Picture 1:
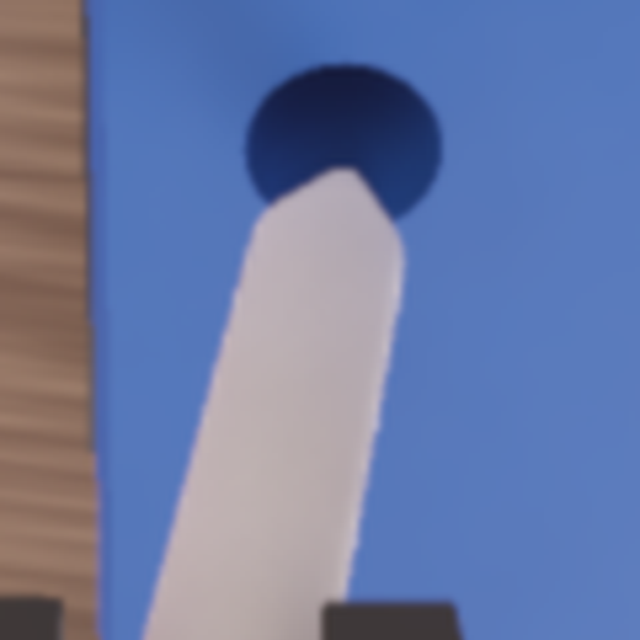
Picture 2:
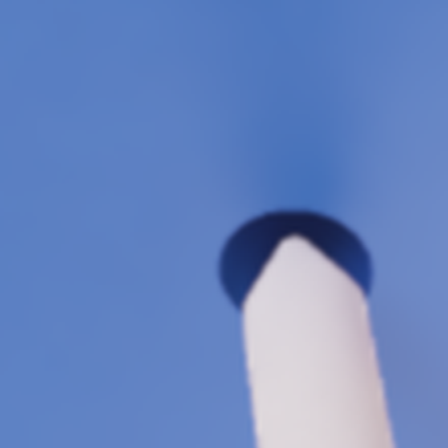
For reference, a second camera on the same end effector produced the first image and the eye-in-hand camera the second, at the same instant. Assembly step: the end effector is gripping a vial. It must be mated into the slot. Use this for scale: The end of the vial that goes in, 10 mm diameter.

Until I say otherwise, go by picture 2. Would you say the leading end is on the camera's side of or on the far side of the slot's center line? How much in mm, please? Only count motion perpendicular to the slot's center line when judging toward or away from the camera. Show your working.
Picture 2: leading end at x=294, y=250, slot at x=295, y=271
Picture 1: leading end at x=343, y=185, slot at x=343, y=150
Let g be the gap along the axis, d the offset away from picture 2's camera, and s the offset to the right in picture 2
s ≈ -0.3 mm
In picture 2 it looks -1.8 mm out along the axis: 0.61 g + 0.79 d = -1.8
In picture 1 it looks 2.3 mm out along the axis: 0.5 g - 0.85 d - 0.15 s = 2.3
Solving: g = 0.3 mm, d = -2.5 mm
=> 2.5 mm to the camera's side
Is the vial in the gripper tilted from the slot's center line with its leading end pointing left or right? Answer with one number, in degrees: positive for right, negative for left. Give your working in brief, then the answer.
Leading end at x=294, y=250
20 mm back along its center line: x=318, y=400
If it were straight, that would be at x=281, y=404
The difference has a component of 37.0 px right
At about 12.88 px/mm, that's 37.0 / 12.88 = 2.9 mm
Its tail end leans asin(2.9 / 20) = 8° that way, so its leading end points left
=> -8
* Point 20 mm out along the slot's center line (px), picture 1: x=353, y=315
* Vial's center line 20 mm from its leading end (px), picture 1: x=305, y=354
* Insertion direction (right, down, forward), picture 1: [-0.05, -0.49, 0.87]
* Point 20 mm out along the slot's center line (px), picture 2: x=282, y=426
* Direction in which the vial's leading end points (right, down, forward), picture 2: [-0.18, -0.60, 0.78]
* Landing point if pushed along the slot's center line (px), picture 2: x=294, y=248
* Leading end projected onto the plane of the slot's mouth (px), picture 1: x=343, y=182
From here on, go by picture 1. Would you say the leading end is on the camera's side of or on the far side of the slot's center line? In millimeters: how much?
2.5 mm to the far side
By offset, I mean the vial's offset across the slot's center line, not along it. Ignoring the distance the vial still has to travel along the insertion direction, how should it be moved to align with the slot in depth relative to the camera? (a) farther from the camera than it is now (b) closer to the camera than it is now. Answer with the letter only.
b
